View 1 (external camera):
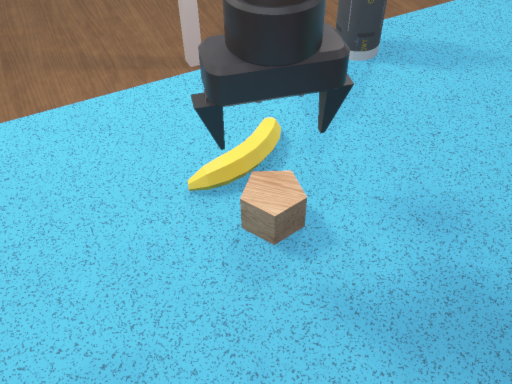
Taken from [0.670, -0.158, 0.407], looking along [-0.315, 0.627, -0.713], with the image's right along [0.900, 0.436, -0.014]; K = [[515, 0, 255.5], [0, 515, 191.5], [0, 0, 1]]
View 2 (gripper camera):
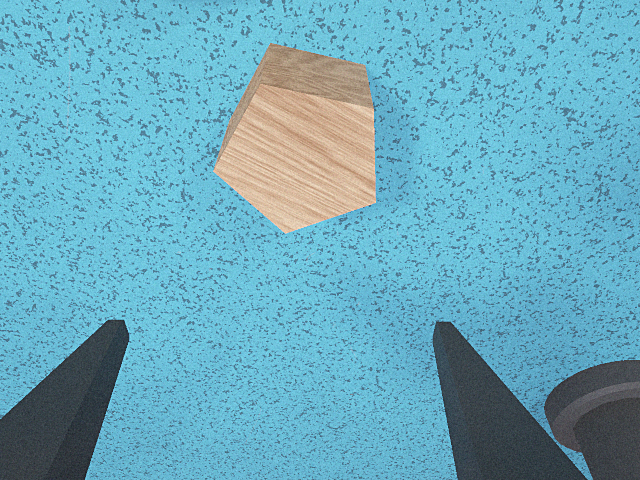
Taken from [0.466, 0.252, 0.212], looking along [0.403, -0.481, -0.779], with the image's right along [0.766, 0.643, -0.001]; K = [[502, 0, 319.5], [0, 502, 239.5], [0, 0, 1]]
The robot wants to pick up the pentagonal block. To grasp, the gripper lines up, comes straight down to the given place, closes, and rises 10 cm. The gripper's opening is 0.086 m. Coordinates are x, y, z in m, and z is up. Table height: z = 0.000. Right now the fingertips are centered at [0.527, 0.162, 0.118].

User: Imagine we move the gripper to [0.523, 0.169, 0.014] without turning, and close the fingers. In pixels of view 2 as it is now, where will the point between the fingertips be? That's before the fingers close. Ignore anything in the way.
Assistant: [298, 132]

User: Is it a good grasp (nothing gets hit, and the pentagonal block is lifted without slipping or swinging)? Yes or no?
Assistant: Yes

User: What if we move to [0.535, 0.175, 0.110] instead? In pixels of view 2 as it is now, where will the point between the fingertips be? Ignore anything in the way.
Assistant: [330, 295]

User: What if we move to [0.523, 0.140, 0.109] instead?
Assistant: [228, 337]

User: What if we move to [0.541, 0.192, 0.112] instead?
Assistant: [389, 279]

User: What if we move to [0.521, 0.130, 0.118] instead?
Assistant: [200, 374]
